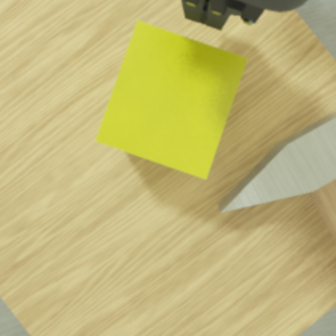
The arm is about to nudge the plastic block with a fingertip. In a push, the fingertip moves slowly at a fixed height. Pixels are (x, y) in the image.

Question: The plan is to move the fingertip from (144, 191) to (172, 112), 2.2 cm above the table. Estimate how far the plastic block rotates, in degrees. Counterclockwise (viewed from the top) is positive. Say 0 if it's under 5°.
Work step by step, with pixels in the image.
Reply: In the image, it goes mostly up.
The center of mass is at (173, 103).
The push's line passes through the center of mass.
Pushing up, through the center of mass, slides it with almost no turn.
Answer: 0
